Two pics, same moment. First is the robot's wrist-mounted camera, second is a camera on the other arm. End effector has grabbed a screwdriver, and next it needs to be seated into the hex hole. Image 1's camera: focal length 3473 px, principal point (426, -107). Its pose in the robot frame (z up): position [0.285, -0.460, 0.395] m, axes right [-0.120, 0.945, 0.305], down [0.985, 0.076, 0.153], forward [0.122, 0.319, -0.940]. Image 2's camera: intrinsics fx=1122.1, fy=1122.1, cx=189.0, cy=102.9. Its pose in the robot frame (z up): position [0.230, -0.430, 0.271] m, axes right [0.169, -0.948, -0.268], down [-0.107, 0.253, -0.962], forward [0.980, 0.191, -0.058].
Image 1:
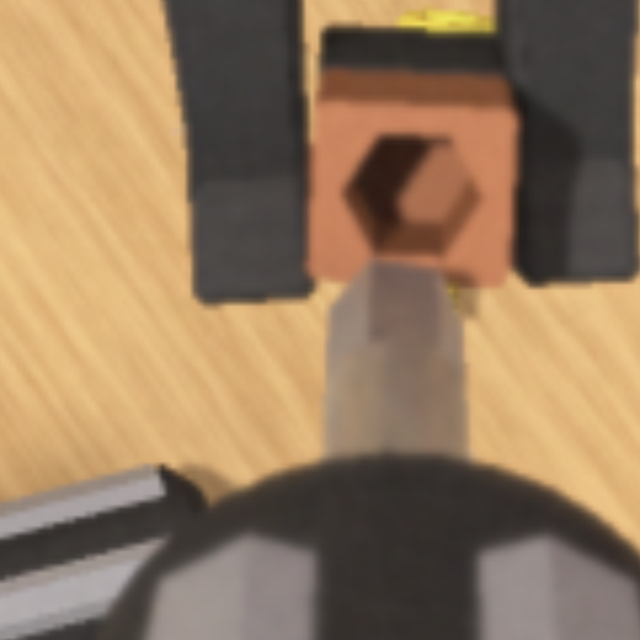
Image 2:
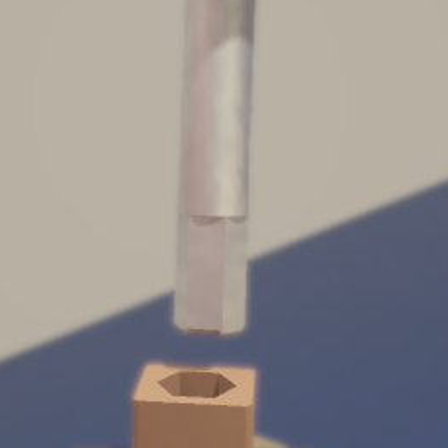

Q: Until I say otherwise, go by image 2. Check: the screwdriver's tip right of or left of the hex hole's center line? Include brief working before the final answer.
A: Tip at (208, 329), hex hole at (196, 384)
Gap along the axis ≈ 3.1 mm
Pushed straight in, it lands at (208, 364)
Its miss has a component of 11.1 px right
Scale that way ≈ 11.73 px/mm
Offset = 11.1 / 11.73 = 0.9 mm
Answer: right
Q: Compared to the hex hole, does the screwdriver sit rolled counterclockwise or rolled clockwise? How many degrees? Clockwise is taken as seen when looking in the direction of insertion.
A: 5° clockwise
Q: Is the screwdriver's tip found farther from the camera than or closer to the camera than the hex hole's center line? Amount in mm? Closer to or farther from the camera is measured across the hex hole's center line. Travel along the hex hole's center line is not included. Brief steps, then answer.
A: Image 2: tip at (208, 329), hex hole at (196, 384)
Image 1: tip at (395, 314), hex hole at (411, 195)
Let g be the gap along the axis, d the offset away from image 2's camera, and s the offset to the right in image 2
s ≈ 0.9 mm
In image 2 it looks 4.7 mm out along the axis: 0.94 g + 0.35 d = 4.7
In image 1 it looks 5.4 mm out along the axis: 0.21 g + 0.98 d - 0.03 s = 5.4
Solving: g = 3.2 mm, d = 4.9 mm
Answer: 4.9 mm farther
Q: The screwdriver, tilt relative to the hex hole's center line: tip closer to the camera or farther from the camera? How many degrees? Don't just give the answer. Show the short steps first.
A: If it were straight, the screwdriver would be seen about 72° from end-on
It's seen about 82° from end-on
Its back end leans 82 - 72 = 10° farther from the camera, so its tip points closer to the camera
Answer: 10° closer
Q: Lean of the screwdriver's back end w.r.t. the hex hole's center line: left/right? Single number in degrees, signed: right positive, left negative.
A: +1
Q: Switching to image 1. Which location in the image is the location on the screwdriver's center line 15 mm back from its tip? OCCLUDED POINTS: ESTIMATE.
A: (395, 455)
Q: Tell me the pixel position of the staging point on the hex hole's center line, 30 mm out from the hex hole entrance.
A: (423, 359)
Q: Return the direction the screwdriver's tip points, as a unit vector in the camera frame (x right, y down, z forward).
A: [-0.01, -0.28, 0.96]
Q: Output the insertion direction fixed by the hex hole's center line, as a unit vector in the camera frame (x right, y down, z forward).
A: [-0.02, -0.12, 0.99]
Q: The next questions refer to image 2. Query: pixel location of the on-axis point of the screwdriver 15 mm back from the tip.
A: (214, 157)
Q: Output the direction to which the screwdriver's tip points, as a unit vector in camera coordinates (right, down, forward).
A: [-0.04, 1.00, -0.05]
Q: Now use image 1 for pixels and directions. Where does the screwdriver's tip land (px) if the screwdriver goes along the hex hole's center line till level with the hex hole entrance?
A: (395, 297)
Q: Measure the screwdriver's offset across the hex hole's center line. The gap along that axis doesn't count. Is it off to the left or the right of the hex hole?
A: left
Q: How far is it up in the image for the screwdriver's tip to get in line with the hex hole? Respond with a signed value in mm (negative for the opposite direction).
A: +4.9
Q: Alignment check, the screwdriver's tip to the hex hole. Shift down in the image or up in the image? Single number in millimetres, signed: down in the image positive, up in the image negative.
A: -4.9
